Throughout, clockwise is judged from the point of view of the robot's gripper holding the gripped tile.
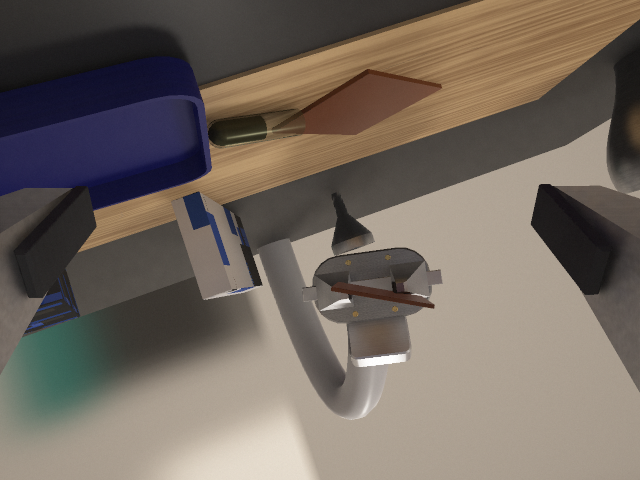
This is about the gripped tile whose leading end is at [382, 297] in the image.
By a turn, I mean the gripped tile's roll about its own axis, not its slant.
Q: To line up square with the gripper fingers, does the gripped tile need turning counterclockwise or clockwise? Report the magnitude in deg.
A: clockwise, 17°
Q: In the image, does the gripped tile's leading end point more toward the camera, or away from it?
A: toward
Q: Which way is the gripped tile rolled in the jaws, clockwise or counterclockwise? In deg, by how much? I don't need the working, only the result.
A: counterclockwise, 17°
